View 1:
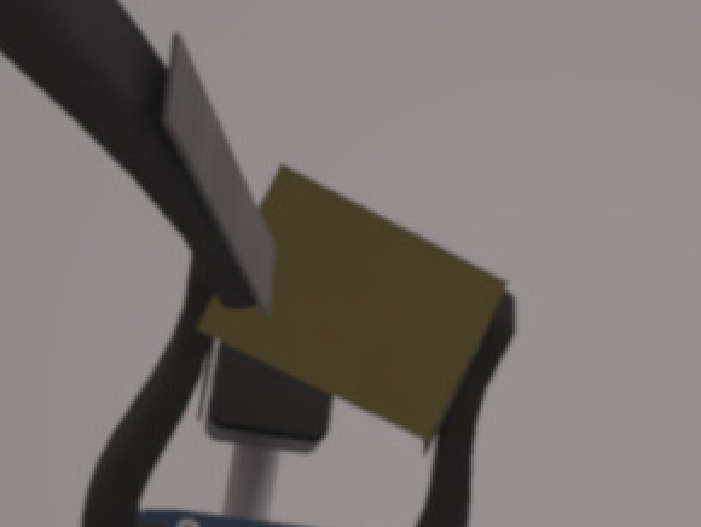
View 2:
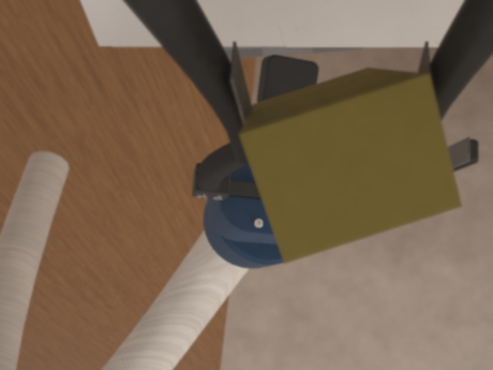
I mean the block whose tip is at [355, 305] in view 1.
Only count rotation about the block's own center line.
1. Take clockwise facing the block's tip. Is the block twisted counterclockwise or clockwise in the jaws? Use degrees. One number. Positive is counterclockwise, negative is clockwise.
-17
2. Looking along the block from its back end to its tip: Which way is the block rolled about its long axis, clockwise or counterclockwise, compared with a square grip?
Counterclockwise
